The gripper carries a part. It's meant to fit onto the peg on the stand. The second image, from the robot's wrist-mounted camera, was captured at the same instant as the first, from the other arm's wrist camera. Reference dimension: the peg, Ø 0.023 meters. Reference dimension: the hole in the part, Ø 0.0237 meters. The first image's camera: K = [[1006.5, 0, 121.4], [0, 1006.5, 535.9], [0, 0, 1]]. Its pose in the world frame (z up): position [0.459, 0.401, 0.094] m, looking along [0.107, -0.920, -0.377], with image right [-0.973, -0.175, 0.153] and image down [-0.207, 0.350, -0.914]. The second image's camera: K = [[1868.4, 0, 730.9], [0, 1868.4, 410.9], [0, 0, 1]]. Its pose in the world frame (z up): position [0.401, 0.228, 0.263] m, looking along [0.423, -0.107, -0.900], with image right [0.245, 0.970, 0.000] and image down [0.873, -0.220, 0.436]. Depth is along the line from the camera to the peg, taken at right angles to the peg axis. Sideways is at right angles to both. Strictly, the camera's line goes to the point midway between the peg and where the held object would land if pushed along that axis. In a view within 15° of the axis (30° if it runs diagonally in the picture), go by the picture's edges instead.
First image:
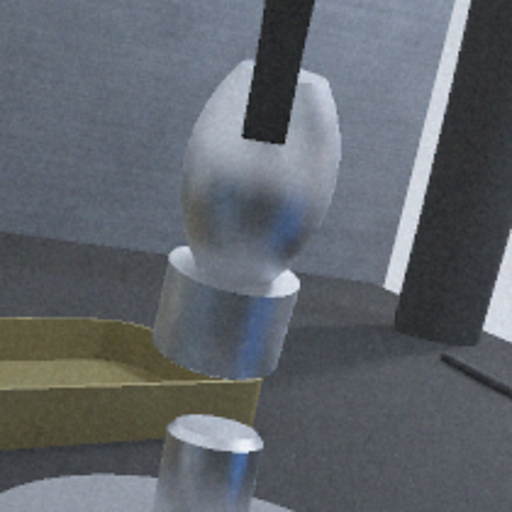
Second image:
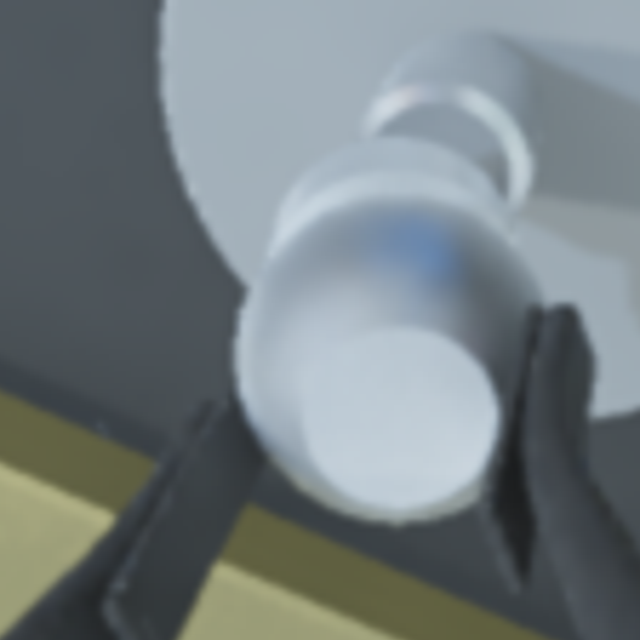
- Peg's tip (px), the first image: (216, 427)
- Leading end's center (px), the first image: (214, 350)
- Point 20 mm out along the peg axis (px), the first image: (233, 342)
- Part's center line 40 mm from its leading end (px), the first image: (258, 176)
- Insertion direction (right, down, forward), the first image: [-0.15, 0.91, 0.38]
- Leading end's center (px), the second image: (396, 256)
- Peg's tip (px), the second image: (438, 172)
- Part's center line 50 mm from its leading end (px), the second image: (399, 383)
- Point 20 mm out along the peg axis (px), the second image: (414, 226)
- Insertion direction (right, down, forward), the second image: [0.00, -0.44, 0.90]
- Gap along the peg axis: 16.6 mm
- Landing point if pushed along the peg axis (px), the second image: (417, 210)
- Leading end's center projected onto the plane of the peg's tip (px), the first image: (201, 419)
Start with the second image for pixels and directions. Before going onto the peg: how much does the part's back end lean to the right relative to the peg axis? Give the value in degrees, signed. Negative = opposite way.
6.1
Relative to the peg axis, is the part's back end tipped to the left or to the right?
Right
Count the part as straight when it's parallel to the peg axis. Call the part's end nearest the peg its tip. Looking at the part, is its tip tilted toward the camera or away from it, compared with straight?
away
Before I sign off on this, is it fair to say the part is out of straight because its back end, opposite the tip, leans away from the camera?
No
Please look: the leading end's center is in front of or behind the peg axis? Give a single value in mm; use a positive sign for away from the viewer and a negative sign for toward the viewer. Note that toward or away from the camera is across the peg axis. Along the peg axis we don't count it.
6.0
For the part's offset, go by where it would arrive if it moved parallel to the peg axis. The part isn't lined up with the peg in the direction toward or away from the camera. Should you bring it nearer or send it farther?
Nearer
